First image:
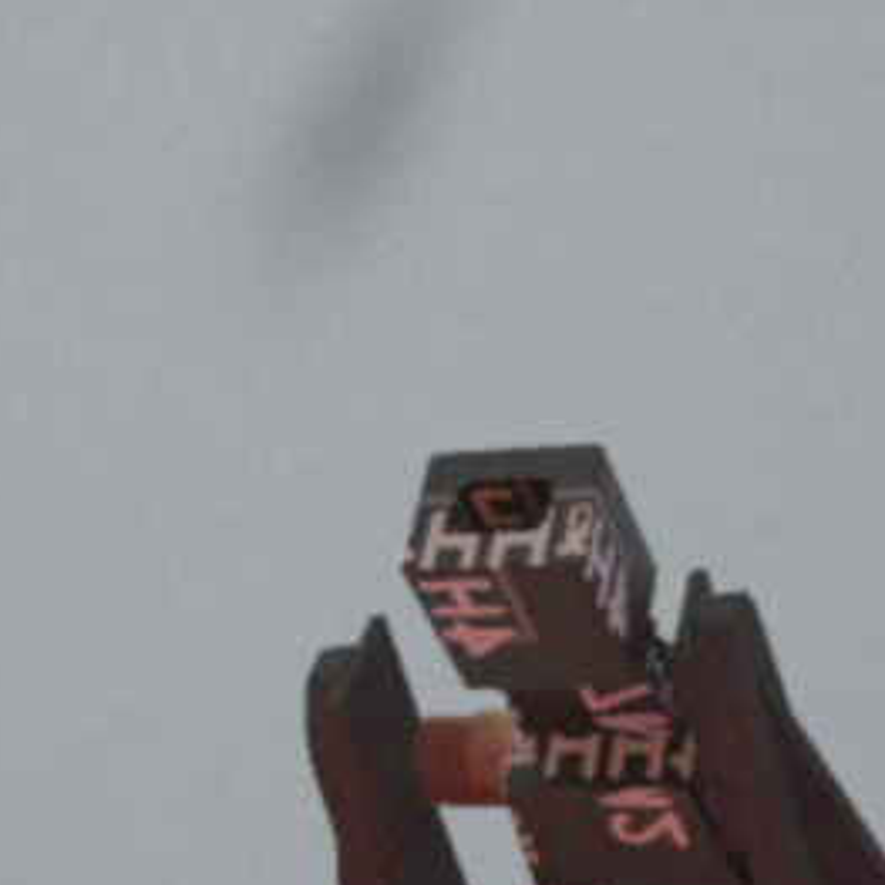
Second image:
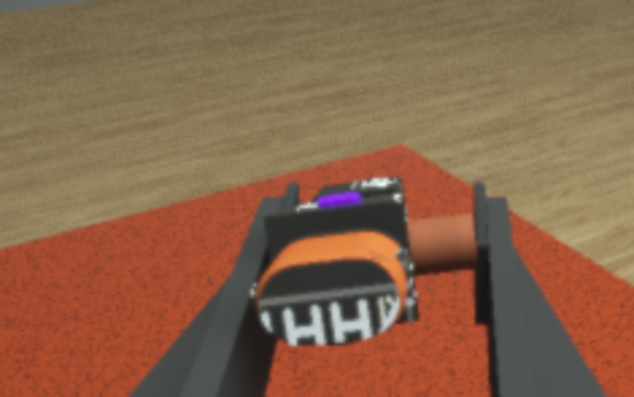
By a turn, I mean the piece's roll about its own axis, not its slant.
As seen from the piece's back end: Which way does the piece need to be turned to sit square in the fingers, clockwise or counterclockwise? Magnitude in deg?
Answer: clockwise, 7°
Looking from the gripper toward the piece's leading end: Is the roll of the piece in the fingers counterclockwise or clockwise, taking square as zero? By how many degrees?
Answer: counterclockwise, 7°
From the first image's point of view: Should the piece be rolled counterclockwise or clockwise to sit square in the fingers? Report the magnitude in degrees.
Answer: counterclockwise, 7°
